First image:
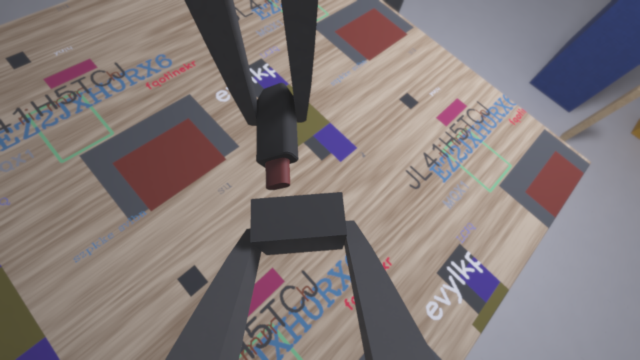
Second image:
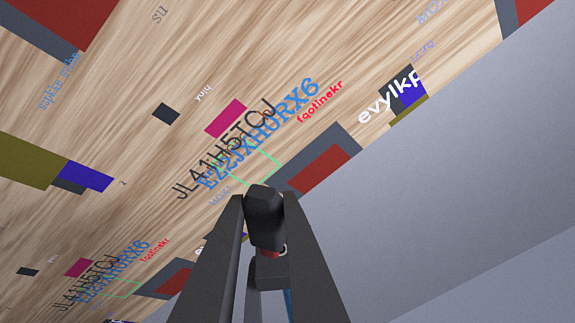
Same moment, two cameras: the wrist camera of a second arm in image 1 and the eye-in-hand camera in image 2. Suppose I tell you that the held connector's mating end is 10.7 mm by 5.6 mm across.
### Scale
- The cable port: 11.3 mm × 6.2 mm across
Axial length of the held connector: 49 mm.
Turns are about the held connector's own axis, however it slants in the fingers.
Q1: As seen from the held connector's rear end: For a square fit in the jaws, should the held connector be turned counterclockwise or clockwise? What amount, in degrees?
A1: 22° counterclockwise

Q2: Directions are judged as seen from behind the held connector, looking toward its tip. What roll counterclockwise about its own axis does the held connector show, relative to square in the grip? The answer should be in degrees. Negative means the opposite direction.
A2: -22

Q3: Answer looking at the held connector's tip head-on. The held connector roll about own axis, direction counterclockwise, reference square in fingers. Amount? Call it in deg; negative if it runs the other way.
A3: 22

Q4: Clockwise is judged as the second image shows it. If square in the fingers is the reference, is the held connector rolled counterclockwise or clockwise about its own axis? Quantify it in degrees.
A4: 22° clockwise
